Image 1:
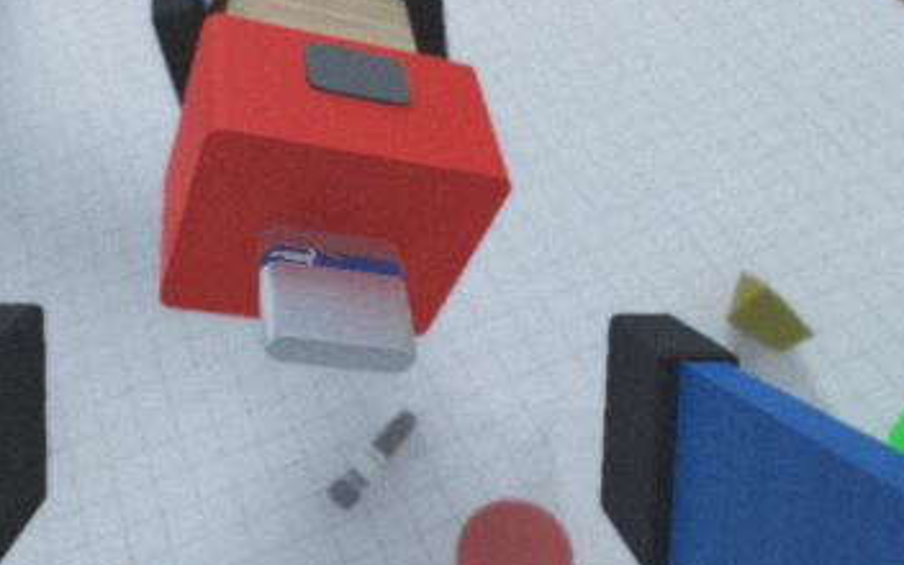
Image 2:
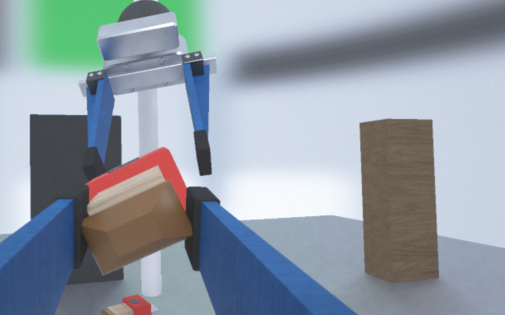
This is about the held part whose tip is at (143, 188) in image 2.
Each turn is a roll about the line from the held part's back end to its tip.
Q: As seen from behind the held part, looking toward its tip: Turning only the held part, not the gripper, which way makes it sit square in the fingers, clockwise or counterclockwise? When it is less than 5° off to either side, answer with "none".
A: Clockwise
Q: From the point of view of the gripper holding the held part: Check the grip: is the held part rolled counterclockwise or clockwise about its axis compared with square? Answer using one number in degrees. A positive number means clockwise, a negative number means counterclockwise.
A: -26
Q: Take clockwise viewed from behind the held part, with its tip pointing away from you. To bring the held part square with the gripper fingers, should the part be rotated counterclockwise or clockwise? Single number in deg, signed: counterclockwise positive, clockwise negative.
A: -26
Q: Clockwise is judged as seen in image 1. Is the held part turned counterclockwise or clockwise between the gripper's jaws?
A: Clockwise
